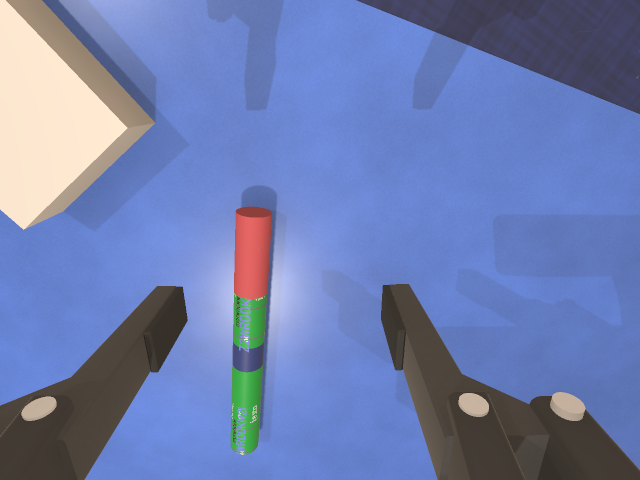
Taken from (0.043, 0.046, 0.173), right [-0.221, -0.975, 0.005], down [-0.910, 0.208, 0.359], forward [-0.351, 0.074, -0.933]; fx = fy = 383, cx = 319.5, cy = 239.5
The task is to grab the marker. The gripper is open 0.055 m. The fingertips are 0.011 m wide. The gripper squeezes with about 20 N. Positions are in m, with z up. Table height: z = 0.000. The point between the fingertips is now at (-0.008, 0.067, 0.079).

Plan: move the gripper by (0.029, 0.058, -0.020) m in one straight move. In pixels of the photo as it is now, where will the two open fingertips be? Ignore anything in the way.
(1, 228) and (175, 227)

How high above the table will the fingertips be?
0.059 m

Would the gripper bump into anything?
No

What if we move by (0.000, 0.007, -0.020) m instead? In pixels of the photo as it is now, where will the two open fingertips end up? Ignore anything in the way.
(184, 277) and (350, 275)

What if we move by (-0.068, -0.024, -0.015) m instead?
(322, 423) and (468, 422)

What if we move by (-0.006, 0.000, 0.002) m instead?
(190, 324) and (385, 322)

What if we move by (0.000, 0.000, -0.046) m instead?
(223, 243) and (363, 242)
